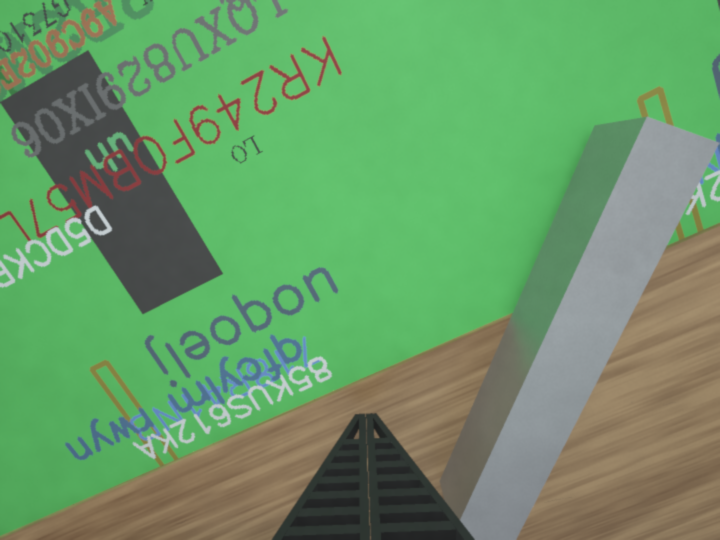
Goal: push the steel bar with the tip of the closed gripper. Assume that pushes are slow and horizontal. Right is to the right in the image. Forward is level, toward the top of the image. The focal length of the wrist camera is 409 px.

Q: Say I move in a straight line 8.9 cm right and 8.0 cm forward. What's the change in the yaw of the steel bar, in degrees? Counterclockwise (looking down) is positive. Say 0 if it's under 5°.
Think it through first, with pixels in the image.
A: The push goes from (366, 417) to (590, 240).
In the image, it goes mostly right.
The center of mass is at (551, 346). Projected to the push's height, it's at (543, 339).
The push's line passes above the center of mass.
Pushing right, above the center of mass, turns it clockwise.
Answer: -13
